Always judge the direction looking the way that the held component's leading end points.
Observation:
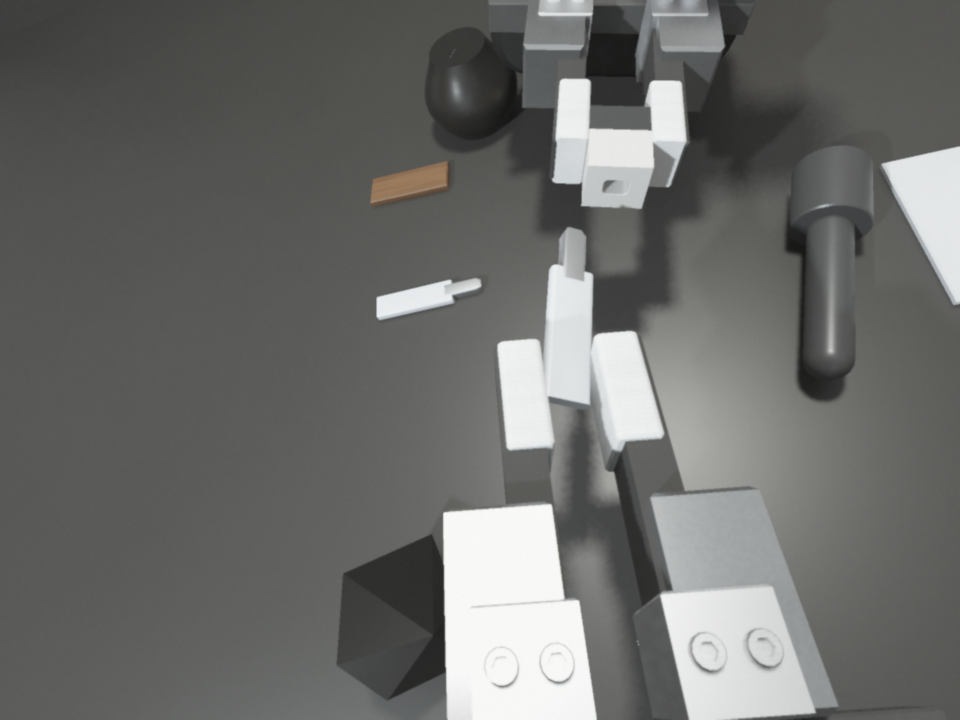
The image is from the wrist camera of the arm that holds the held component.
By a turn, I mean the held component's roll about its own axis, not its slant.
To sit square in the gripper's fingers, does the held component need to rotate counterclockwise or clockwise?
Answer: counterclockwise
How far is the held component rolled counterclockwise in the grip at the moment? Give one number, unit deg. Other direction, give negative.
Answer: -17
